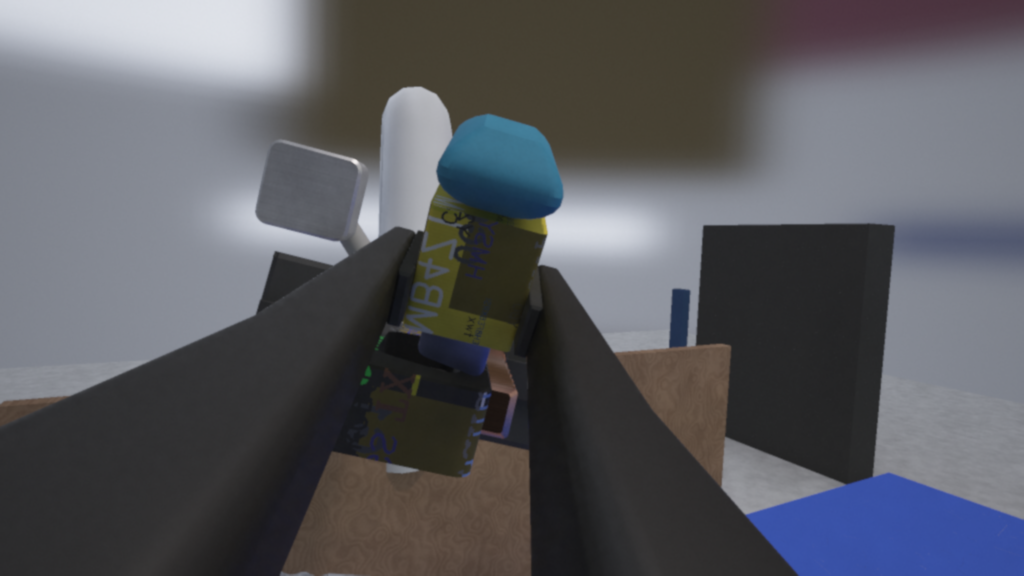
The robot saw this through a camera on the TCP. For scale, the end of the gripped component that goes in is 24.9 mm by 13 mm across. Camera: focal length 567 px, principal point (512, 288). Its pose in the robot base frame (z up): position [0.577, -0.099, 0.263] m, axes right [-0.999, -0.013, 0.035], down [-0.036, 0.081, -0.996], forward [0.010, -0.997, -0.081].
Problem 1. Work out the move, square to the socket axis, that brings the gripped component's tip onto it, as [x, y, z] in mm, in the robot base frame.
[5.8, -0.7, 1.3]
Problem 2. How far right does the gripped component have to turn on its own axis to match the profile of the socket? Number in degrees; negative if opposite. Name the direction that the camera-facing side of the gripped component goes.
0
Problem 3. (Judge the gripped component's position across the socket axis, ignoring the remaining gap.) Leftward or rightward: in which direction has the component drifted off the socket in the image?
Rightward
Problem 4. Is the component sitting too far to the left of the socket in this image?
No
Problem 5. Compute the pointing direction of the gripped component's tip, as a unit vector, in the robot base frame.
[0.24, -0.32, -0.92]
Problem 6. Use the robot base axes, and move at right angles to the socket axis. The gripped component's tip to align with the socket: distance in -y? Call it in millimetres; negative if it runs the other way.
1
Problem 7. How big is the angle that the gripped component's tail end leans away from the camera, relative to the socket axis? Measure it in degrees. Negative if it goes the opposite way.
-19
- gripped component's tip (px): (454, 338)
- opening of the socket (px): (421, 348)
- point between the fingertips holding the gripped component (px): (472, 268)
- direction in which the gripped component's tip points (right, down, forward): [-0.27, 0.88, 0.39]
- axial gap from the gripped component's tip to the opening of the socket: 4 mm
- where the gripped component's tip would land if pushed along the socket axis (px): (449, 356)
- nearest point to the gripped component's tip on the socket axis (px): (426, 330)
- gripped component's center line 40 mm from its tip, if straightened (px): (503, 144)
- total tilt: 19°
